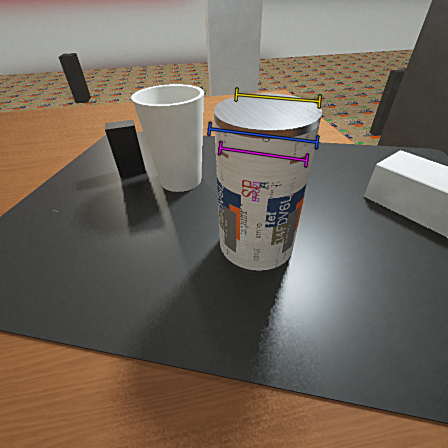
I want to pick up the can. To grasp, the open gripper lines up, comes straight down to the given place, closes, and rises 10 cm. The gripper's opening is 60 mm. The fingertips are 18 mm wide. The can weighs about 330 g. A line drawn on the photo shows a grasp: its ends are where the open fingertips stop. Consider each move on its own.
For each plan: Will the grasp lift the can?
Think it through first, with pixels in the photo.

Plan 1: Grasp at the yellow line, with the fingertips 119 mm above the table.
Open fingertips: (236, 94) and (319, 101)
Way in: clear.
The fingers overlap it by 3 mm from their tips.
They meet a corner or a slope.
That's too steep for friction to hold.
Answer: No

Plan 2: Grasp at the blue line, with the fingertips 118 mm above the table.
Open fingertips: (209, 128) and (317, 142)
Way in: clear.
The fingers overlap it by 4 mm from their tips.
They meet a corner or a slope.
That's too steep for friction to hold.
Answer: No
